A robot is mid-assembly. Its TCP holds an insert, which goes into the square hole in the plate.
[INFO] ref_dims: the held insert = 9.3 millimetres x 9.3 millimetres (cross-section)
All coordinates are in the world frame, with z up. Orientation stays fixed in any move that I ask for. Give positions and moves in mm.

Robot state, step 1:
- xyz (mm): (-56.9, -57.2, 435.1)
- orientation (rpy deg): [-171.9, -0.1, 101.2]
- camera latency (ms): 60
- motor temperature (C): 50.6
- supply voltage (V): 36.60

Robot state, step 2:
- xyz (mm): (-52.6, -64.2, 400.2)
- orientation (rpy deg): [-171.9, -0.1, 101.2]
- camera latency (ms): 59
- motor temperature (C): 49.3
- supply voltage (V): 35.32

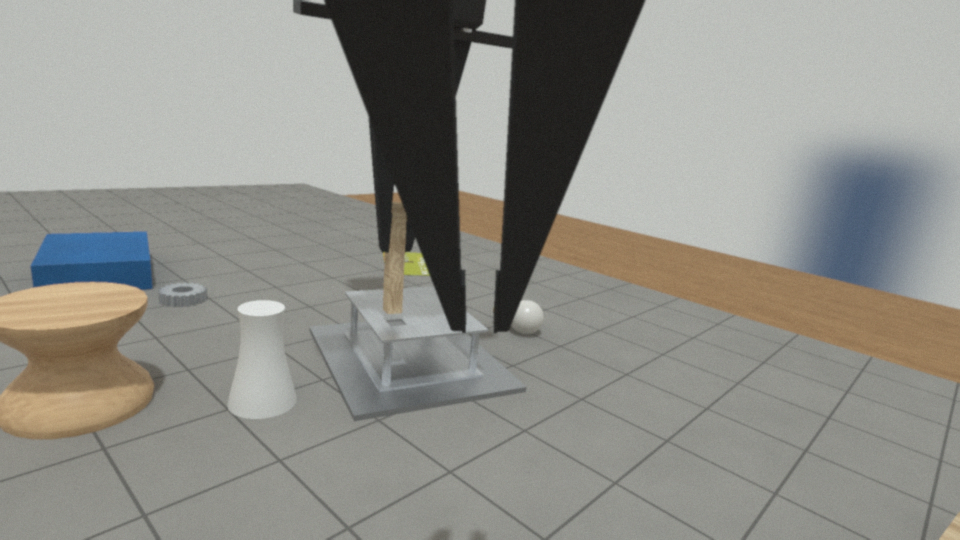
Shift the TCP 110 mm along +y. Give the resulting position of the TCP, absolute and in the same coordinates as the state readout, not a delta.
(-52.6, 45.8, 400.2)
